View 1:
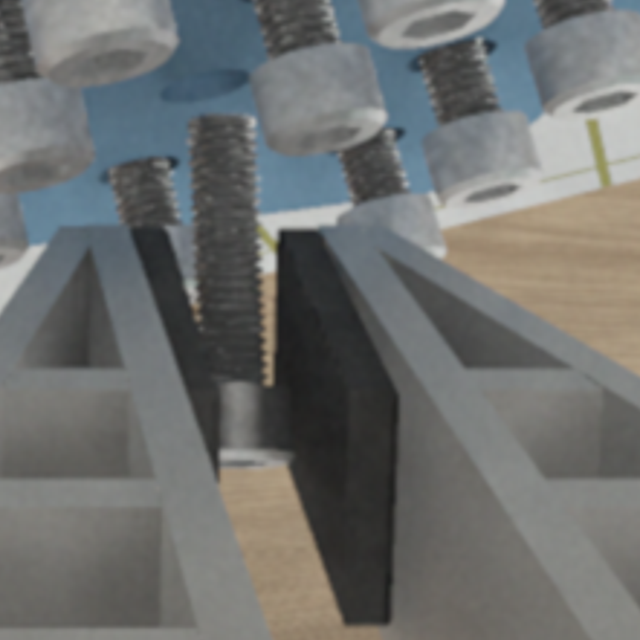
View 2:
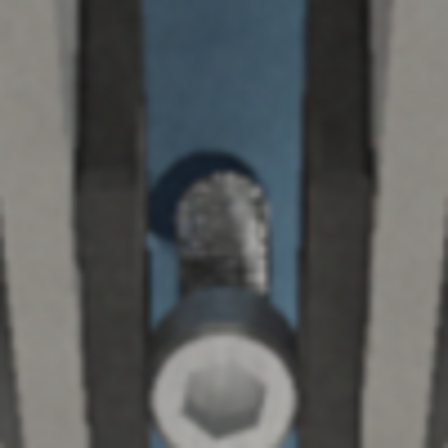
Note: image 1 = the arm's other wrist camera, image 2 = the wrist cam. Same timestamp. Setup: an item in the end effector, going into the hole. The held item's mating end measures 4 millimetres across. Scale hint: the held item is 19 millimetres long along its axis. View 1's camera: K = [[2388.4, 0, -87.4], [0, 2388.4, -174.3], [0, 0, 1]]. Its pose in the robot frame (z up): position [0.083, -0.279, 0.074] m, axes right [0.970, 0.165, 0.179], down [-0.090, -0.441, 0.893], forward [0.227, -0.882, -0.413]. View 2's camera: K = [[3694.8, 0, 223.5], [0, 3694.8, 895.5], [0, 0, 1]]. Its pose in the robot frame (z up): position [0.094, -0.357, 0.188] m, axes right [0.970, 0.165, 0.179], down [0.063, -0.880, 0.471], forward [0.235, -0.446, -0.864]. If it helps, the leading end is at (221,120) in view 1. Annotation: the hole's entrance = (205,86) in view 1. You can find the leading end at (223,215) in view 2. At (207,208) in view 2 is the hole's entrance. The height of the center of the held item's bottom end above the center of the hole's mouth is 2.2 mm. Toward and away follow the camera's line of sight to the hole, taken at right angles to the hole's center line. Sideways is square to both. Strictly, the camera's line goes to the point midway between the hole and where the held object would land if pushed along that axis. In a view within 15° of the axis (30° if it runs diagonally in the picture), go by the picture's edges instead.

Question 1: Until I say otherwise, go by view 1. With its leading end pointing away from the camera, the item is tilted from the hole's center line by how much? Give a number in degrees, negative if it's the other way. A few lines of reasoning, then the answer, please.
If it were straight, the item would be seen about 74° from end-on
It's seen about 76° from end-on
Its tail end leans 76 - 74 = 2° away from the camera, so its leading end points towards the camera
Final answer: -2
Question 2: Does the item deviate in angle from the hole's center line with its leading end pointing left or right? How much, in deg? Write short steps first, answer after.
Leading end at (221,120)
10 mm back along its center line: (229,298)
If it were straight, that would be at (263,292)
The difference has a component of 34.4 px left
At about 18.31 px/mm, that's 34.4 / 18.31 = 1.9 mm
Its tail end leans asin(1.9 / 10) = 11° that way, so its leading end points right
Final answer: Right, 11°
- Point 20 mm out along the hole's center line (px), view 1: (291,436)
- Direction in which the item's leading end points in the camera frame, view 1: [0.00, -0.93, 0.36]
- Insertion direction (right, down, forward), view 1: [-0.18, -0.89, 0.41]
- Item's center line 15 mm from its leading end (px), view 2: (223,358)
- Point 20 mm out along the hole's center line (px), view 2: (296,367)
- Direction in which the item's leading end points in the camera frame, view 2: [0.00, -0.54, 0.84]
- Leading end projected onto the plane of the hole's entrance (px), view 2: (214,199)
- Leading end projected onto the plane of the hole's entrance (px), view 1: (212,82)
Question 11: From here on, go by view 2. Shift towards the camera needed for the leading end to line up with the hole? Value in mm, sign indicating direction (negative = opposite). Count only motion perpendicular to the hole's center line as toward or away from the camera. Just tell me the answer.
-0.2
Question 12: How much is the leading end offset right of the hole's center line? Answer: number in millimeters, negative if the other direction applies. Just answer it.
0.5
